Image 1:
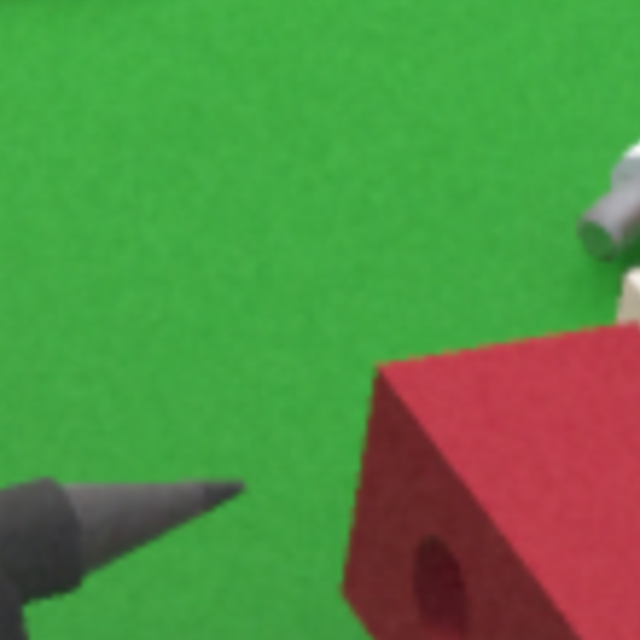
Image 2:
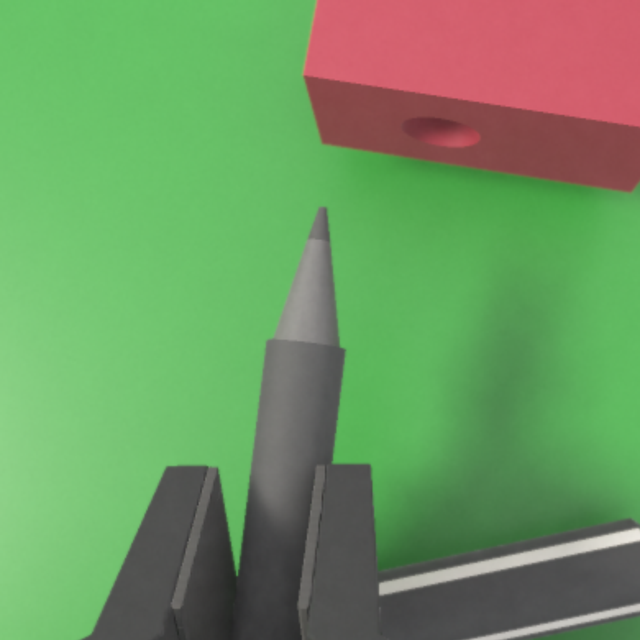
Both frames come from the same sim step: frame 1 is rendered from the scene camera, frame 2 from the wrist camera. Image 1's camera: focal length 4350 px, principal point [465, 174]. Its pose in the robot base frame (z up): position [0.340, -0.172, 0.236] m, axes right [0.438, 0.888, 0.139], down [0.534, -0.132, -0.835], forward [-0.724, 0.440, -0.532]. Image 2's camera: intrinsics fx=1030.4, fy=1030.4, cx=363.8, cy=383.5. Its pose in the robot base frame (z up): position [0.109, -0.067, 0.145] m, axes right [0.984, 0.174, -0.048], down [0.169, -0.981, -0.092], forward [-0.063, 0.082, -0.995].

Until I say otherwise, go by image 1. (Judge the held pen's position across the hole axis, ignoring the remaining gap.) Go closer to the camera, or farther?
Closer.
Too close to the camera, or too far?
Too far.
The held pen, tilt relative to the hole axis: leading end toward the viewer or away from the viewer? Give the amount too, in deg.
0 degrees
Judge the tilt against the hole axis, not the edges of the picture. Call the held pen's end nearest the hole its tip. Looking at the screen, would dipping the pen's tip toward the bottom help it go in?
Yes
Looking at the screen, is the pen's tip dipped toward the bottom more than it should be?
No
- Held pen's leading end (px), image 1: [243, 486]
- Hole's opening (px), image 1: [440, 595]
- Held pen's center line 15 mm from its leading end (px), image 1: [73, 530]
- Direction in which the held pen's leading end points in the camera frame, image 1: [0.87, -0.20, 0.45]
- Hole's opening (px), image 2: [440, 132]
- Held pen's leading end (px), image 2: [323, 207]
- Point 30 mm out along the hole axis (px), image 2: [398, 374]
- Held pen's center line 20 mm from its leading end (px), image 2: [302, 377]
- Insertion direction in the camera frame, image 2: [0.17, -0.98, 0.08]
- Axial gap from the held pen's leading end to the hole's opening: 13 mm
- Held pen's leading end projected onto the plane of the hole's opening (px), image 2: [342, 103]
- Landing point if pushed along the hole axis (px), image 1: [385, 460]
